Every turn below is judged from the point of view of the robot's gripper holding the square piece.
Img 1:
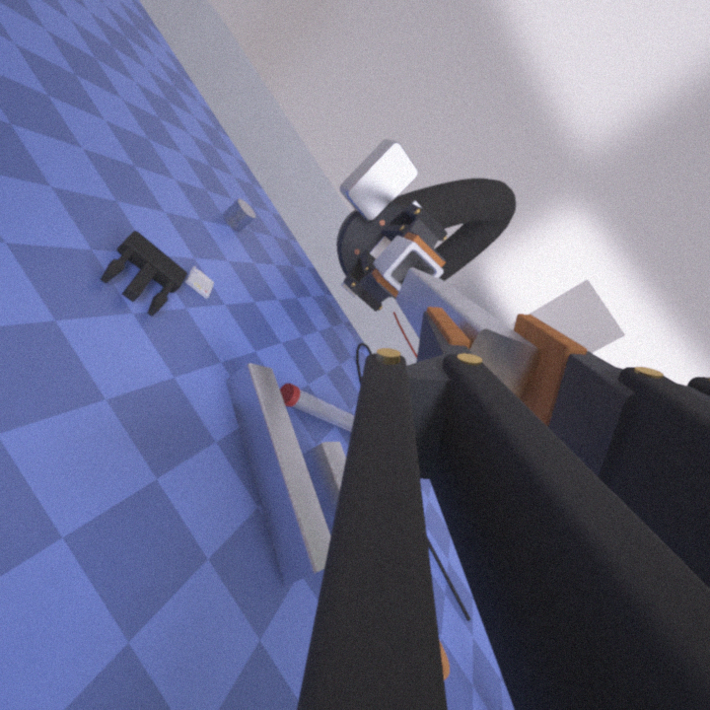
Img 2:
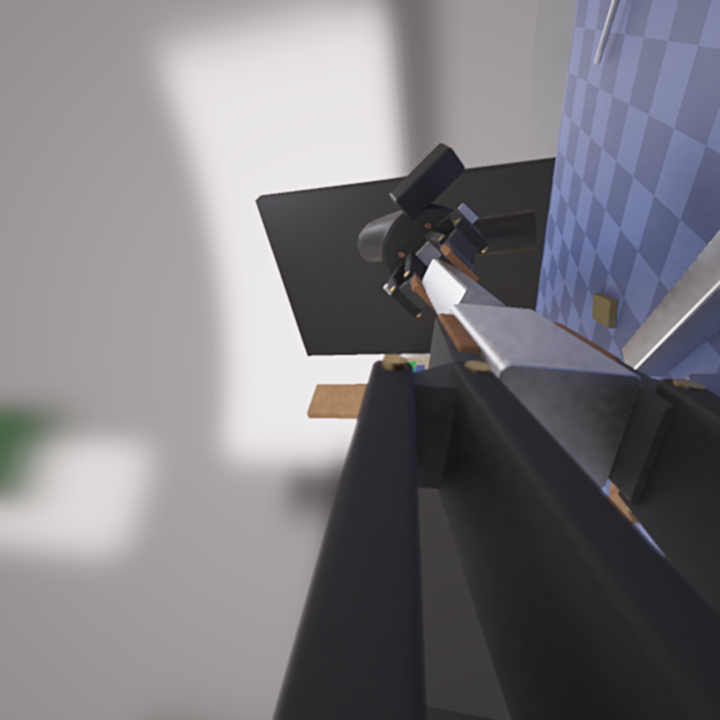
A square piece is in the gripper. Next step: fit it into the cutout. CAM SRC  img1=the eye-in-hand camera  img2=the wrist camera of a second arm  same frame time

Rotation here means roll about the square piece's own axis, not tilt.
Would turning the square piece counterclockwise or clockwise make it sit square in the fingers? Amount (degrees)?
18° counterclockwise
